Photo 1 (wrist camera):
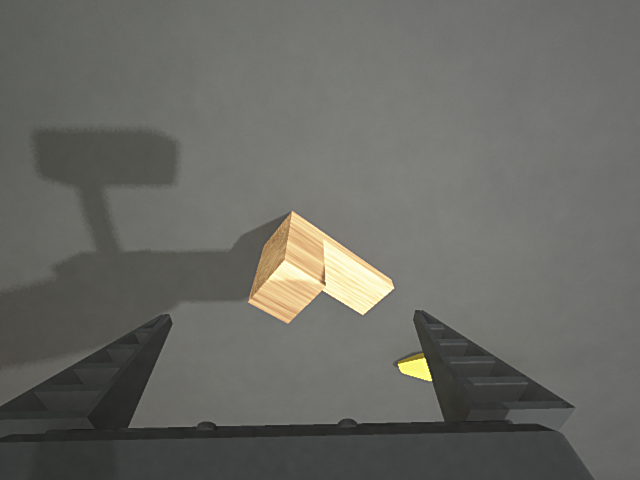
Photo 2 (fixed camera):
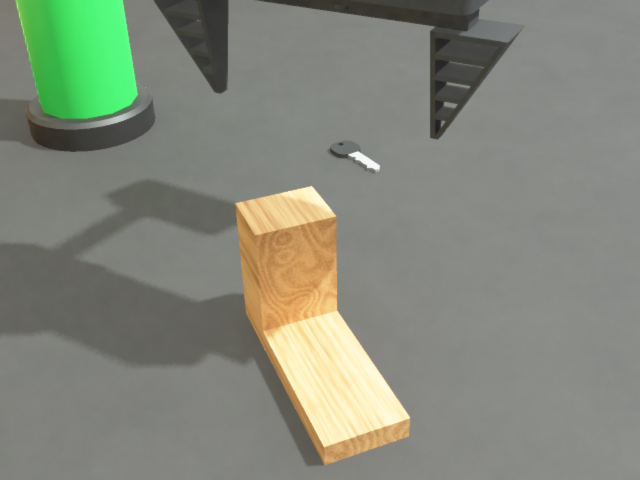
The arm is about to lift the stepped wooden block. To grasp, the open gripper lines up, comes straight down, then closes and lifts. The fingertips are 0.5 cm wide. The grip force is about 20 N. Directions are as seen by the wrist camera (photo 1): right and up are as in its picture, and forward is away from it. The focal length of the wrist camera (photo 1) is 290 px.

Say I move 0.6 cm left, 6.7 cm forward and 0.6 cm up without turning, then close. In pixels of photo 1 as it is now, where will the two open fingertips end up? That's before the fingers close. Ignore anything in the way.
[215, 282] and [371, 279]

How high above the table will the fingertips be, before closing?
4.1 cm

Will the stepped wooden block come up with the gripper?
Yes.

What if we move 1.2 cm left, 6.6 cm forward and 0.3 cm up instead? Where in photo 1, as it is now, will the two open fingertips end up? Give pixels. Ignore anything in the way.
[204, 287] and [361, 284]

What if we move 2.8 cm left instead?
[102, 319] and [346, 315]

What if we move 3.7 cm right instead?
[261, 318] and [503, 315]

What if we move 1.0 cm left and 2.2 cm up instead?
[147, 265] and [390, 262]

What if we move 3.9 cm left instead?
[77, 318] and [321, 315]

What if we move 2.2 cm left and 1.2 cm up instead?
[118, 290] and [361, 286]

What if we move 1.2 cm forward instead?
[185, 311] and [405, 308]

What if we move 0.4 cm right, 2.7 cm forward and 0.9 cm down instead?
[206, 321] and [404, 318]
